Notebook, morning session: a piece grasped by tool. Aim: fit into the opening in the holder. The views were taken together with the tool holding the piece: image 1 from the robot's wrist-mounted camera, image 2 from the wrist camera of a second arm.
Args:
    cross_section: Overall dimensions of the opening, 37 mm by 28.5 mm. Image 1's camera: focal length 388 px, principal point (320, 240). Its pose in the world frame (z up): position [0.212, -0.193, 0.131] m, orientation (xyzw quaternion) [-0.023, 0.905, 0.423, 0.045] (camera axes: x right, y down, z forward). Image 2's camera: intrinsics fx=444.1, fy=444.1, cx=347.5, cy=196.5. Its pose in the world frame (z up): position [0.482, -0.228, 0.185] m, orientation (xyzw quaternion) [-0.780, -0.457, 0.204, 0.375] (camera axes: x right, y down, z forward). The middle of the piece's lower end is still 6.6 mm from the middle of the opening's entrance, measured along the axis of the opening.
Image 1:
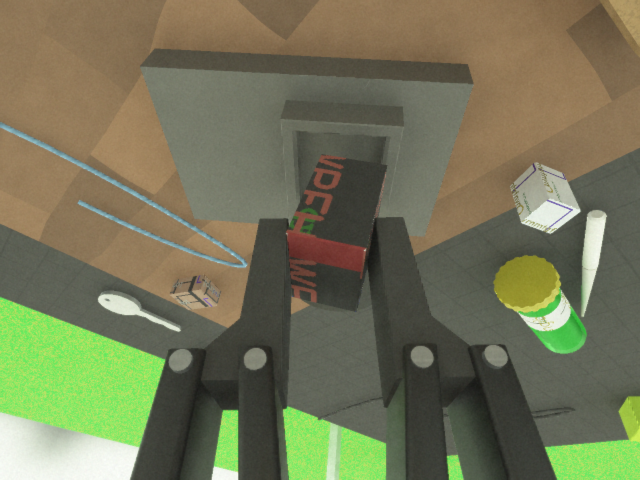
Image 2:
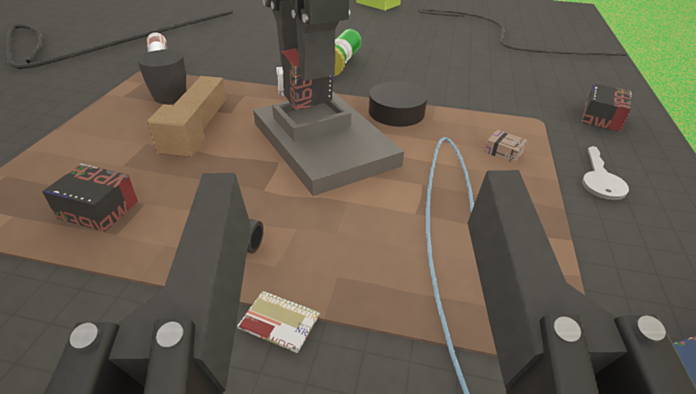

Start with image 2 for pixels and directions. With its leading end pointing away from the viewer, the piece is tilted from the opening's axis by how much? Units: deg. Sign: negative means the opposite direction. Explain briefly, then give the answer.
If it were straight, the piece would be seen about 63° from end-on
It's seen about 54° from end-on
Its tail end leans 63 - 54 = 9° toward the viewer, so its leading end points away from the viewer
=> 9
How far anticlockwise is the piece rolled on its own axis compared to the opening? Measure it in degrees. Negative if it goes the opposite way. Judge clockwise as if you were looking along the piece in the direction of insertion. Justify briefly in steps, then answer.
Across its leading end, its midline runs from (290, 102) to (325, 93)
Matched to the opening, that would run from (290, 102) to (325, 93)
So it's rolled about 0°
=> 0
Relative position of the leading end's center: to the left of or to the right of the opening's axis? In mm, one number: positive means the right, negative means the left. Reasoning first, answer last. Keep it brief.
Leading end at (307, 97), opening at (311, 108)
Gap along the axis ≈ 6.6 mm
Pushed straight in, it lands at (308, 105)
Its miss has a component of 3.1 px to the left
Scale that way ≈ 1.35 px/mm
Offset = 3.1 / 1.35 = 2.3 mm
=> -2.3
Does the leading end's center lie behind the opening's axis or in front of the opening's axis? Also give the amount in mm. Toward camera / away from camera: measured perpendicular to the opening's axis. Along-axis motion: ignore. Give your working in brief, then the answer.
Image 2: leading end at (307, 97), opening at (311, 108)
Image 1: leading end at (351, 194), opening at (338, 181)
Let g be the gap along the axis, d the offset away from image 2's camera, and s the offset to the right in image 2
s ≈ -2.3 mm
In image 2 it looks 7.8 mm out along the axis: 0.88 g + 0.47 d = 7.8
In image 1 it looks 4.7 mm across the axis (right is positive): 0.92 d - 0.39 s = 4.7
Solving: g = 6.7 mm, d = 4.1 mm
=> behind, 4.1 mm
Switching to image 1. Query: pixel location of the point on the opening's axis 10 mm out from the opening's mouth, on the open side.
(336, 201)
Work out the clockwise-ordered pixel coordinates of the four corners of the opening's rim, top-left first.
(295, 133), (386, 139), (373, 220), (300, 214)
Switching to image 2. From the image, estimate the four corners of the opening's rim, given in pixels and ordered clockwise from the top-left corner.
(280, 105), (324, 95), (342, 111), (296, 123)
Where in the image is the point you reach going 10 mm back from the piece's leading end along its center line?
(307, 86)
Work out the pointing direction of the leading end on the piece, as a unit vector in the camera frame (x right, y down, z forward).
[-0.07, 0.66, 0.75]
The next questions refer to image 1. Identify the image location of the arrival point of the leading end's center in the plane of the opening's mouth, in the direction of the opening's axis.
(352, 181)
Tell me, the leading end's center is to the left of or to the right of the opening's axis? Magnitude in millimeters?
right, 4.7 mm
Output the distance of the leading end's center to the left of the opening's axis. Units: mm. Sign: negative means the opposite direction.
-4.7
